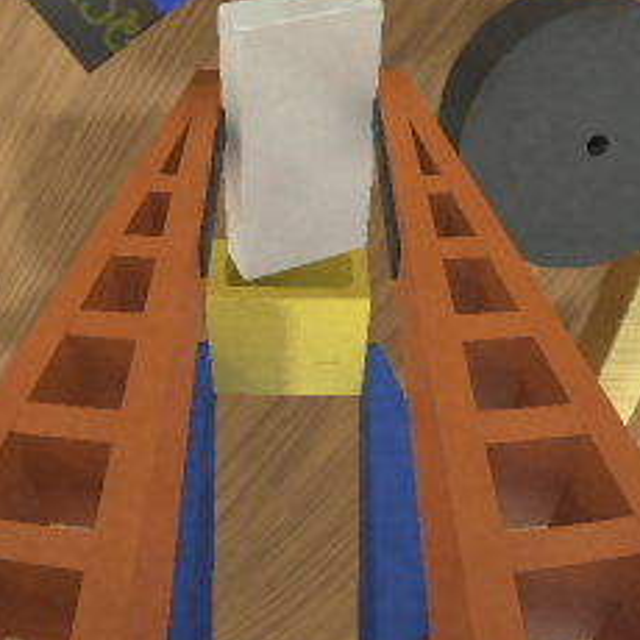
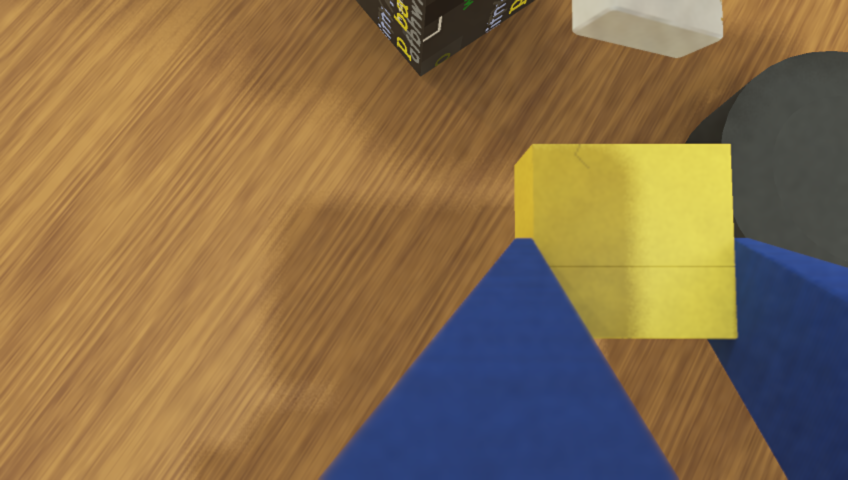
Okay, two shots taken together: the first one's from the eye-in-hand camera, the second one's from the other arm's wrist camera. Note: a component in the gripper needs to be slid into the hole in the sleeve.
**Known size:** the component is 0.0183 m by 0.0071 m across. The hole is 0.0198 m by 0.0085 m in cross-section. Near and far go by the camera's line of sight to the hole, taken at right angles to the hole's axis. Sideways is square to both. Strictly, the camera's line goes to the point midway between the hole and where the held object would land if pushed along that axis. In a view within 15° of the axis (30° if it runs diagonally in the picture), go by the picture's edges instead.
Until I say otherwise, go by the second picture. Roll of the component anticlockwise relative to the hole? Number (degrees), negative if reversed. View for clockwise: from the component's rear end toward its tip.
+25
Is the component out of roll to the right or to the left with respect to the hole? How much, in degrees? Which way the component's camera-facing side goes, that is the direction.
right, 25°
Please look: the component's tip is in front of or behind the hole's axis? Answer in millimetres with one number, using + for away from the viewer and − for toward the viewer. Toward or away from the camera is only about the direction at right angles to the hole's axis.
-8.2
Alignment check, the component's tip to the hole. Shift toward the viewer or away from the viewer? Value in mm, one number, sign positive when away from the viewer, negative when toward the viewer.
+8.2
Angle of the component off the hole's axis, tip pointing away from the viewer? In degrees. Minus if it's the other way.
0
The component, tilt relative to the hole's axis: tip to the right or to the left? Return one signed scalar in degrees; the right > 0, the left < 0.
0
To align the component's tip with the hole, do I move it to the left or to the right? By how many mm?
left, 4.7 mm
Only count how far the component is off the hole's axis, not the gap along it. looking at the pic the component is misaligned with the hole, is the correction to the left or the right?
to the left
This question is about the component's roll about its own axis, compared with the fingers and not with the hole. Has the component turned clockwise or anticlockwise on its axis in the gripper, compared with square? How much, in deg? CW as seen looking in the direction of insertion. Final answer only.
anticlockwise, 25°
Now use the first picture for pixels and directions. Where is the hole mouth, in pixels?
(288,268)
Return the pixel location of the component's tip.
(297,248)
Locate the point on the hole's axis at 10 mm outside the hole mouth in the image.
(288,220)
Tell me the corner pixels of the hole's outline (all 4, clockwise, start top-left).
(226,249), (350,250), (353,287), (222,285)
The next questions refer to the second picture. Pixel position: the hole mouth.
(612,155)
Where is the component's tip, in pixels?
(648,36)
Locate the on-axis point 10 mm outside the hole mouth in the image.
(610,84)
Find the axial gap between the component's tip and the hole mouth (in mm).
12.5 mm
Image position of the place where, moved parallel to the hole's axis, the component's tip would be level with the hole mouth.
(651,138)
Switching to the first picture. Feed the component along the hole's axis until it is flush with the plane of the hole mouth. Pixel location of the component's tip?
(296,311)
